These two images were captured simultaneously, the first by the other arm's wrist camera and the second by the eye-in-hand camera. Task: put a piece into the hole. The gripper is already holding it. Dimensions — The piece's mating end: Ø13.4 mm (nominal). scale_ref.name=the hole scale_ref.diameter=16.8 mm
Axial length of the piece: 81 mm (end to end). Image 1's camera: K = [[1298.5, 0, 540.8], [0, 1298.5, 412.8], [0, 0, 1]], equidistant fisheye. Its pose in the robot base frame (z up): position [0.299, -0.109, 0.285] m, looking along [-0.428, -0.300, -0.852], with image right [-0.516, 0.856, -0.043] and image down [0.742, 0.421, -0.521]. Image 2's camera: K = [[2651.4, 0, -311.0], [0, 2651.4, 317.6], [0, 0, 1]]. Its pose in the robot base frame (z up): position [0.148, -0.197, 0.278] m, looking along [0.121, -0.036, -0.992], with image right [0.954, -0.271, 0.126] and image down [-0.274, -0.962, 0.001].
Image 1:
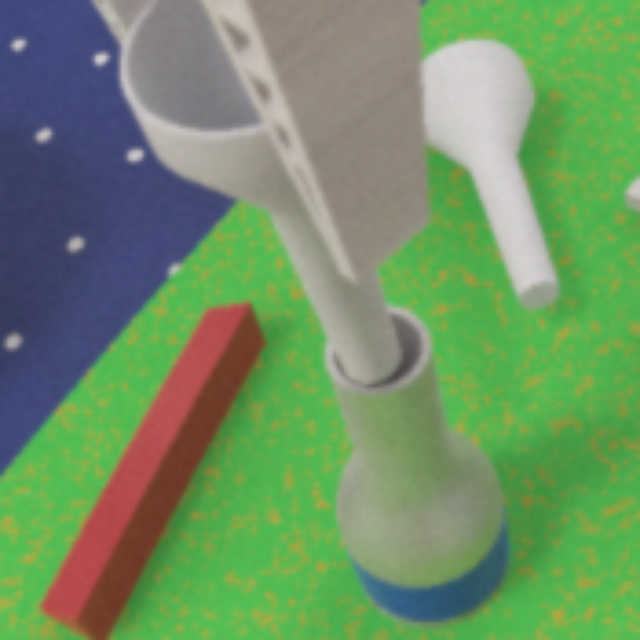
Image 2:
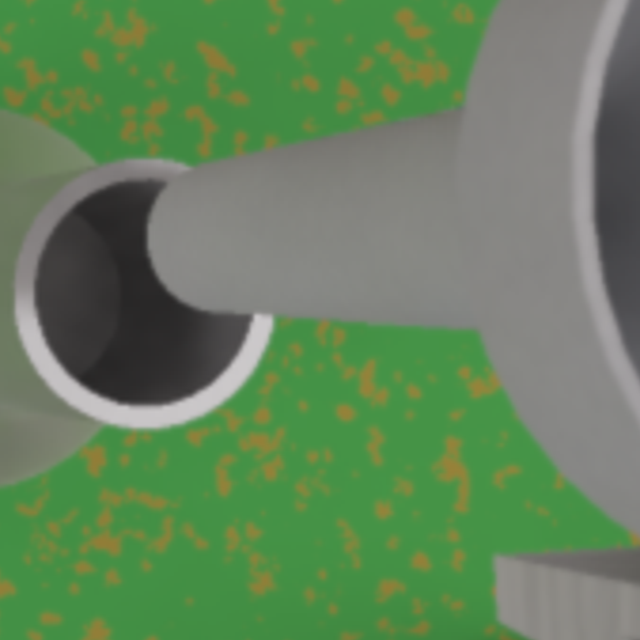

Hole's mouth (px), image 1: (377, 348)
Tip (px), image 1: (371, 357)
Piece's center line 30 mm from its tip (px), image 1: (333, 259)
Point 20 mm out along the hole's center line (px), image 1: (360, 283)
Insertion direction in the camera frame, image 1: [0.04, 0.52, 0.85]
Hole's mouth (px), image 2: (145, 293)
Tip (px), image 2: (218, 236)
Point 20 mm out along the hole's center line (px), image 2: (236, 290)
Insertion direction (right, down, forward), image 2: [-0.13, 0.00, 0.99]
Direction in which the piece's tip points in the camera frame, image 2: [-0.19, 0.00, 0.98]
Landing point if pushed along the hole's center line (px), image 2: (195, 239)
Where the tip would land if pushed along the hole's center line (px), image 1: (375, 373)

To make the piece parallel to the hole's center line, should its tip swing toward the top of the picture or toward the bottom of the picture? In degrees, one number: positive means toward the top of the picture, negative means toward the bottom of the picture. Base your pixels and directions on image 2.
0

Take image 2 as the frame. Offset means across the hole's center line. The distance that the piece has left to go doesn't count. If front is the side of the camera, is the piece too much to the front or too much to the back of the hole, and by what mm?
Too much to the back, 4.0 mm.

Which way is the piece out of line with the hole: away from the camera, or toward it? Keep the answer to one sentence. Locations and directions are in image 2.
It is out of line away from the camera.

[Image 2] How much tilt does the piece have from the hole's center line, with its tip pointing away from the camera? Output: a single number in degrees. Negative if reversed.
-4
